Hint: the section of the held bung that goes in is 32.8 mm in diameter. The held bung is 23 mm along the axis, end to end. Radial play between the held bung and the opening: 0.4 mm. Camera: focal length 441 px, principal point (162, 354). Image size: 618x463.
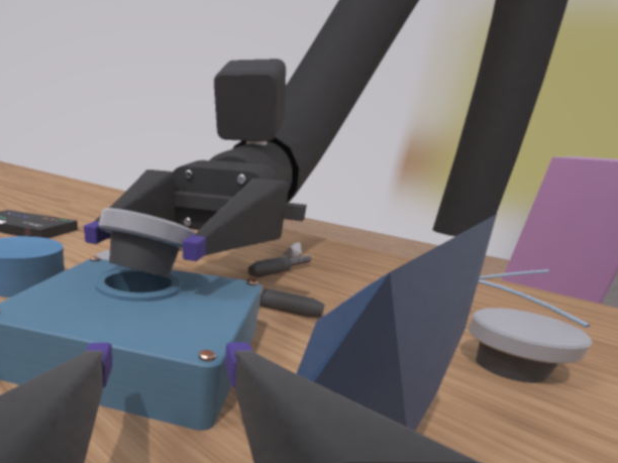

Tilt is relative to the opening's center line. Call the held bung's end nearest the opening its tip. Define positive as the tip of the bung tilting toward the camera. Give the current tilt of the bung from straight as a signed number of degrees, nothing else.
17.2

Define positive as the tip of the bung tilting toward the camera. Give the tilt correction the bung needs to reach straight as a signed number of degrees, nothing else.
-17.2

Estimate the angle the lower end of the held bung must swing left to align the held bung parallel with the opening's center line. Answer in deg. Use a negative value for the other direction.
-12.1

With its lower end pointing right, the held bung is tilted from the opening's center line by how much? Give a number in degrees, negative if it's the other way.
-12.1
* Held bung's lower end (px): (138, 270)
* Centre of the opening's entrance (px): (138, 281)
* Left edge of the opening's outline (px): (104, 280)
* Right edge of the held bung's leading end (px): (168, 277)
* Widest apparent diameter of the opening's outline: 68 px
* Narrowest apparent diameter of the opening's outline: 21 px
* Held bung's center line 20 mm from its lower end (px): (148, 228)
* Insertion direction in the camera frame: [-0.04, 0.89, 0.46]
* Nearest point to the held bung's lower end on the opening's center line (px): (138, 268)
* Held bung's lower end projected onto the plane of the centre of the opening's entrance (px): (138, 283)
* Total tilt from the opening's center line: 20.9°
